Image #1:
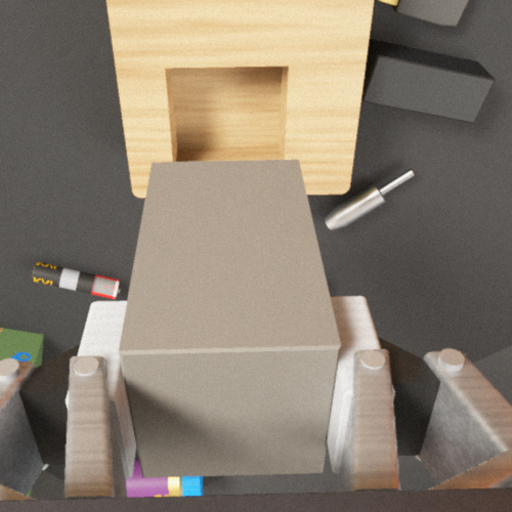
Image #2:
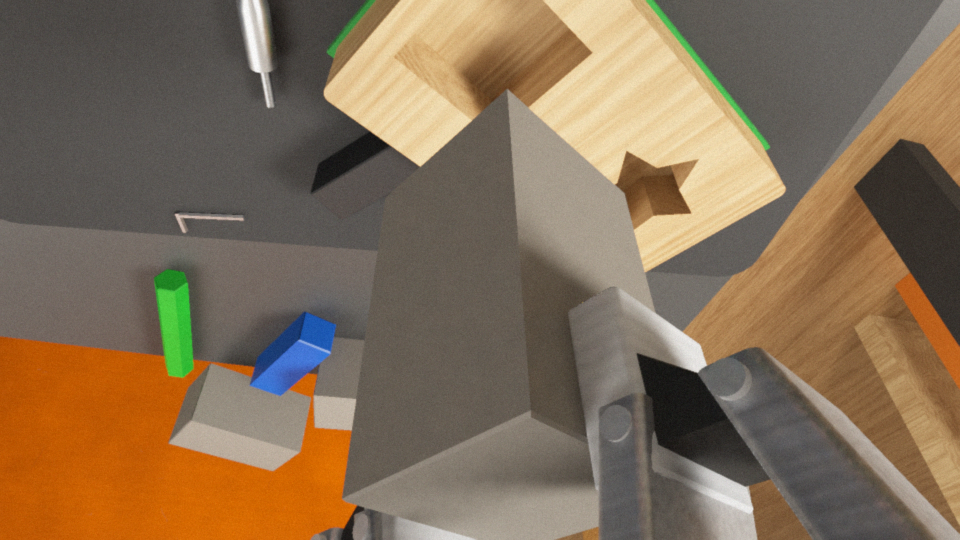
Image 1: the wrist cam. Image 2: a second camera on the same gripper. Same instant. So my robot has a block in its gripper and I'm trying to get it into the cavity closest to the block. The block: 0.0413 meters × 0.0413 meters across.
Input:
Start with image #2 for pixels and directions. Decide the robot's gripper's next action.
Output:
It's lined up and straight, so guide it straight in.
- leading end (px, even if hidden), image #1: [226, 221]
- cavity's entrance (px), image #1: [227, 125]
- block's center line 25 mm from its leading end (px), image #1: [227, 272]
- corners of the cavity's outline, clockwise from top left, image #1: [164, 67], [288, 65], [283, 175], [174, 177]
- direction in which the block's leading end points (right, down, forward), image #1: [-0.03, -0.63, 0.78]
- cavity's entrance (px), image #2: [493, 54]
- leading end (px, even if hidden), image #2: [504, 193]
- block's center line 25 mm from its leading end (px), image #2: [509, 270]
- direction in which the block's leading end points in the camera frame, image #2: [-0.01, -0.75, 0.66]
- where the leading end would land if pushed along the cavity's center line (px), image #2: [496, 52]
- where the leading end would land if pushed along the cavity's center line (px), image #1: [224, 124]
